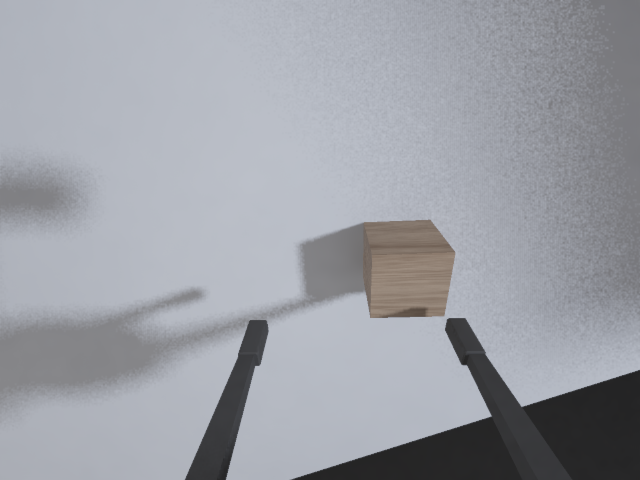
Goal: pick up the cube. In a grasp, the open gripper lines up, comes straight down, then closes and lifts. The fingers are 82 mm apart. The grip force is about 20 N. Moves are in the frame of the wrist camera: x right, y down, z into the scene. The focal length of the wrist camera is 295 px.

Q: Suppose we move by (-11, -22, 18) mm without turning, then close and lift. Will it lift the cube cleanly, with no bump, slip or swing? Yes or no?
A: No

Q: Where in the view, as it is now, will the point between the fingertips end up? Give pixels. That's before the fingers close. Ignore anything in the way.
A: (330, 274)

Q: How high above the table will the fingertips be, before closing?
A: 24 mm
